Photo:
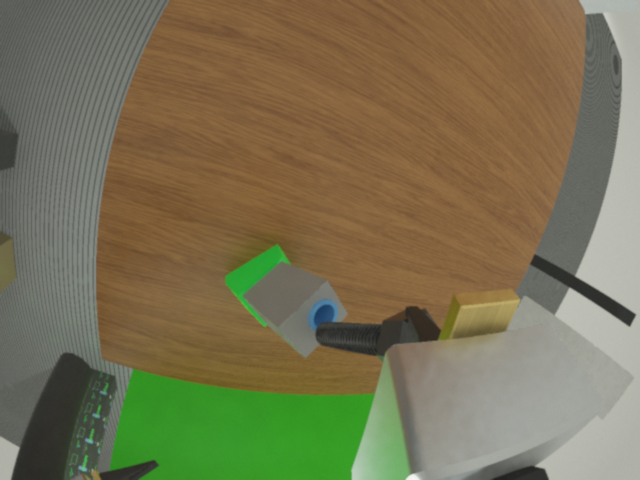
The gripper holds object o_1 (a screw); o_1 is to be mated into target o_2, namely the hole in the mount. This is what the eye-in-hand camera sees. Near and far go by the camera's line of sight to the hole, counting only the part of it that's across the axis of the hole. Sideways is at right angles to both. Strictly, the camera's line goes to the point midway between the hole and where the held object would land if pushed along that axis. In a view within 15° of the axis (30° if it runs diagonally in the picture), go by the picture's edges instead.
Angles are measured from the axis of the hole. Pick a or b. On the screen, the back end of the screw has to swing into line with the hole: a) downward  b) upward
a
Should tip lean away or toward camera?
toward
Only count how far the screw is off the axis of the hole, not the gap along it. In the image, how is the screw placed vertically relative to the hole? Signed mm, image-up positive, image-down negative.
-11.1 mm
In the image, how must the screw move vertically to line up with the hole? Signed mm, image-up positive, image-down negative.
+11.1 mm
